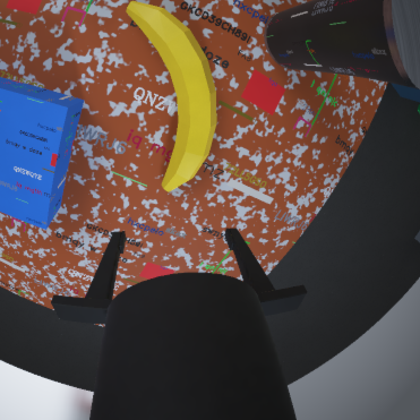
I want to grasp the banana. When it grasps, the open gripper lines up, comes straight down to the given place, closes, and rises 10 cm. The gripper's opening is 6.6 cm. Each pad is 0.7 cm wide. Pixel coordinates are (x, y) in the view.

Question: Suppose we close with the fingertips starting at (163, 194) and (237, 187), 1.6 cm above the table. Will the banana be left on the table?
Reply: Yes.
